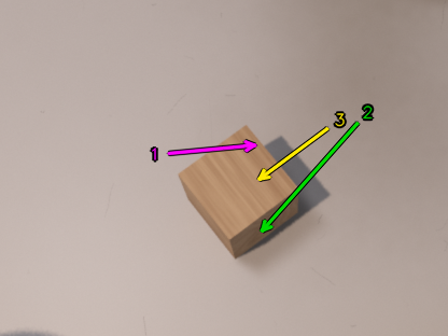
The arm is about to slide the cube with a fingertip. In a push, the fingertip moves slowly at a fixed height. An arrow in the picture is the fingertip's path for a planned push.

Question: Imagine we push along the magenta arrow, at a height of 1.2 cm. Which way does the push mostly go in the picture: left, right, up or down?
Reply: right

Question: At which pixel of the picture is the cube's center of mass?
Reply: (240, 194)

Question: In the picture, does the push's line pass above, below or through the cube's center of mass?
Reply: Above it

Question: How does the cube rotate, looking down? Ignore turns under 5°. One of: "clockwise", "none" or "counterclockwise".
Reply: clockwise
